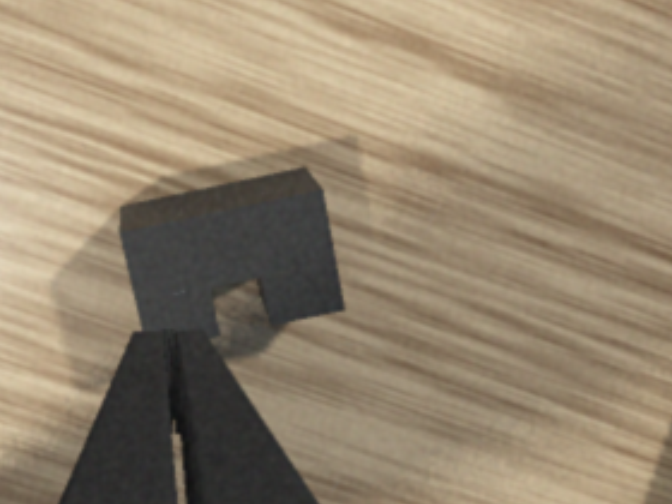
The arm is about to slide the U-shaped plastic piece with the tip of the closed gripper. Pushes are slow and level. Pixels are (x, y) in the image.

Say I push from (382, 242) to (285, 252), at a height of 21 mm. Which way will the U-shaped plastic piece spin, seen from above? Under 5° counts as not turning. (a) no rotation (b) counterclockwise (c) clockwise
a
